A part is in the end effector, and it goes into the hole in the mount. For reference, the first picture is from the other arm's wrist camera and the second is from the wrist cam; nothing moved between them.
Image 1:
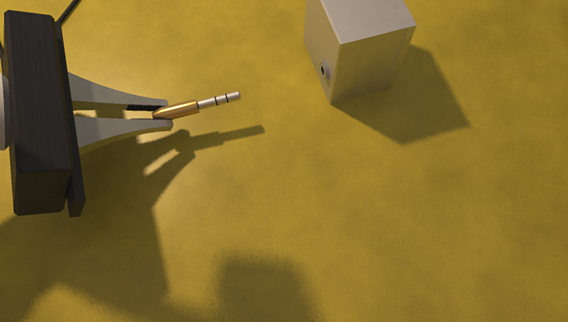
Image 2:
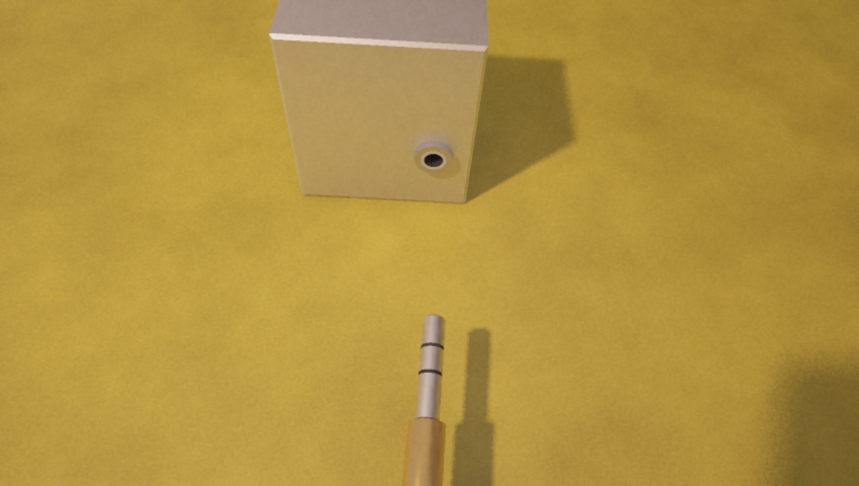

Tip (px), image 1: [240, 94]
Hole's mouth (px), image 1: [322, 70]
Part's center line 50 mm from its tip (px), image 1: [168, 113]
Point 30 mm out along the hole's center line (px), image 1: [282, 81]
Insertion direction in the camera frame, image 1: [0.95, -0.27, 0.13]
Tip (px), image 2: [434, 317]
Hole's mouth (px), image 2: [433, 160]
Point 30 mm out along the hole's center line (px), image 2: [430, 230]
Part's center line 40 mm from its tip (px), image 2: [423, 465]
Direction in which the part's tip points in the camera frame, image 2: [0.07, -0.83, 0.55]
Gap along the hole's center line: 0.0605 m
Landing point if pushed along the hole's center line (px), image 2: [439, 161]
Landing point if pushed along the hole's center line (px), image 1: [323, 73]

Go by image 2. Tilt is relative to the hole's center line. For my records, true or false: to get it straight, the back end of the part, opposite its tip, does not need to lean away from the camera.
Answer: True

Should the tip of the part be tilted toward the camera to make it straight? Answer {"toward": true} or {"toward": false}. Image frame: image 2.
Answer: {"toward": false}

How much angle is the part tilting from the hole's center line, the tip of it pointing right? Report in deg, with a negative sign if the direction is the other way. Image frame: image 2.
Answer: 2.2
